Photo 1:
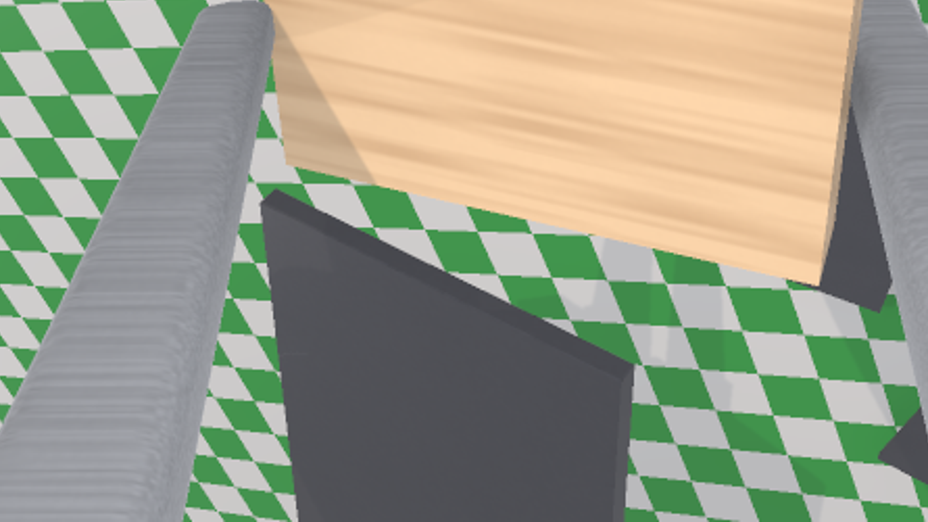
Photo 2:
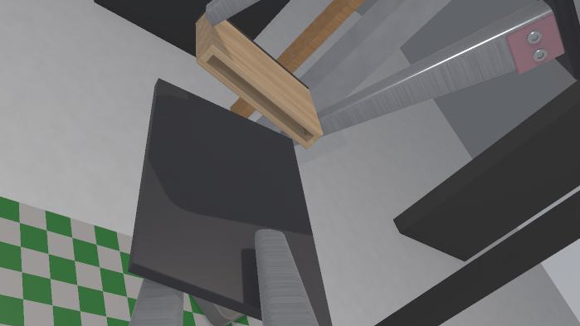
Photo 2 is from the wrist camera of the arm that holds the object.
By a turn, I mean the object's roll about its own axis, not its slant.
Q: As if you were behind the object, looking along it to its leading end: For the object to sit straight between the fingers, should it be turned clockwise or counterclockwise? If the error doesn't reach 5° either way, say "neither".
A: Counterclockwise
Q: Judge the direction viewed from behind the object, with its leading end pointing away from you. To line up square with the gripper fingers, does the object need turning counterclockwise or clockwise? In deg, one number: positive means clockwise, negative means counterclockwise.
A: -29
